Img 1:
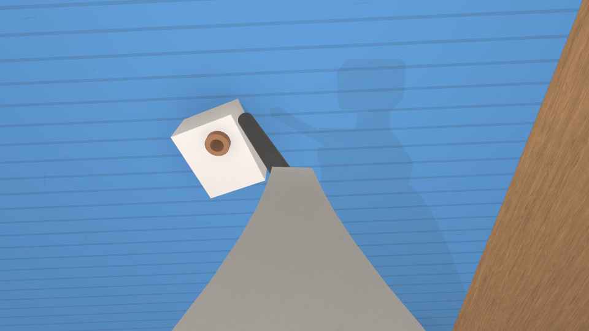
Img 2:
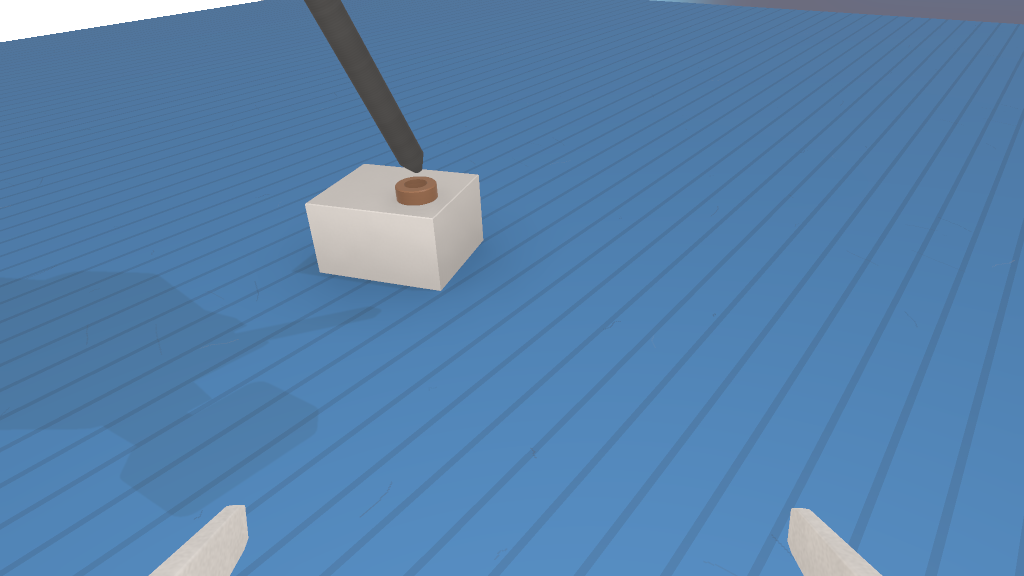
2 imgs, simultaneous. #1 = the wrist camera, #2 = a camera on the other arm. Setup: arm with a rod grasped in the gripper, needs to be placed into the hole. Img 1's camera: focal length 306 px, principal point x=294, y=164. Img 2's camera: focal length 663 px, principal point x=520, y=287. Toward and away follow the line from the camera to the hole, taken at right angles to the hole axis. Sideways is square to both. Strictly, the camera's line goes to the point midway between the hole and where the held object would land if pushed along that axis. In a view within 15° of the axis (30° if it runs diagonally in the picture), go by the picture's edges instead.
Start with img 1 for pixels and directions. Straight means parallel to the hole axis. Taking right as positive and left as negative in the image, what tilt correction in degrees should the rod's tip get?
22°

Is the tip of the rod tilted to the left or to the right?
The tip is tilted to the left.

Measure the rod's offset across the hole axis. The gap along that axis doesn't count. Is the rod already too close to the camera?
Yes

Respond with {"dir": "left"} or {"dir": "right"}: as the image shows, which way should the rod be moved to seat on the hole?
{"dir": "left"}

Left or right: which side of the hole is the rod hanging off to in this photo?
right
